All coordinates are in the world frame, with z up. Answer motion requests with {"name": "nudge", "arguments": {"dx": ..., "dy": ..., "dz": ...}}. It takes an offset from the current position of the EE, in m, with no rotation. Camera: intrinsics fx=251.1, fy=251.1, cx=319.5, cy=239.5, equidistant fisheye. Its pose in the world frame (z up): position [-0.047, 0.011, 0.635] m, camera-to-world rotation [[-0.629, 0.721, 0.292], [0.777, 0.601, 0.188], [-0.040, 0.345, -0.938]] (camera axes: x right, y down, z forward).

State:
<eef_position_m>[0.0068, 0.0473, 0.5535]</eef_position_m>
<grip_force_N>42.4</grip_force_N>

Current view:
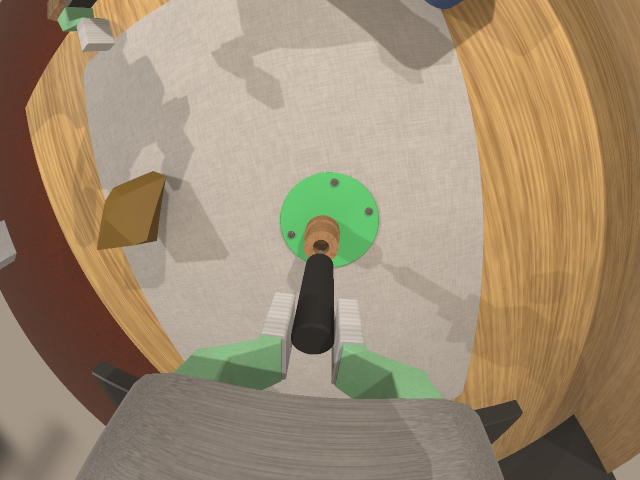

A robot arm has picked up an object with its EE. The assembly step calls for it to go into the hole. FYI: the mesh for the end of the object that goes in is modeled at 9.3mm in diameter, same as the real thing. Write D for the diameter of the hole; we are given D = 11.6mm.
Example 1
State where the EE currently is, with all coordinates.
[0.0068, 0.0473, 0.5535]
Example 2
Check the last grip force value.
42.4 N
